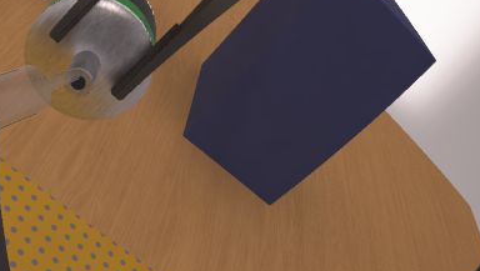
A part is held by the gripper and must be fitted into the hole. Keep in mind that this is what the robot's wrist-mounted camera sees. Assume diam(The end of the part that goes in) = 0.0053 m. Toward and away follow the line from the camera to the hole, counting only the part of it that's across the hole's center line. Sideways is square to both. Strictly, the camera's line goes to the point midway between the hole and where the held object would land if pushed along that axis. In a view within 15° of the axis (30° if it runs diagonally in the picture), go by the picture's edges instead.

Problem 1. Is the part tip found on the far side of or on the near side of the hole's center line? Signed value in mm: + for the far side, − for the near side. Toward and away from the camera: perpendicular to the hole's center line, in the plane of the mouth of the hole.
-3.2
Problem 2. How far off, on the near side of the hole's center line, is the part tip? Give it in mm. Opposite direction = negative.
3.2
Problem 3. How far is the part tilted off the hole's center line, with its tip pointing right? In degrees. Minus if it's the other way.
27
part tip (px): (75, 74)
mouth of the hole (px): (78, 82)
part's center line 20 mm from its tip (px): (38, 87)
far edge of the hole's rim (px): (75, 89)
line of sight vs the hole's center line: 23°
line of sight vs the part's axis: 40°
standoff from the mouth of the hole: 1.5 mm
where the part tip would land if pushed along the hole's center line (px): (76, 72)
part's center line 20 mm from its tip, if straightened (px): (65, 95)
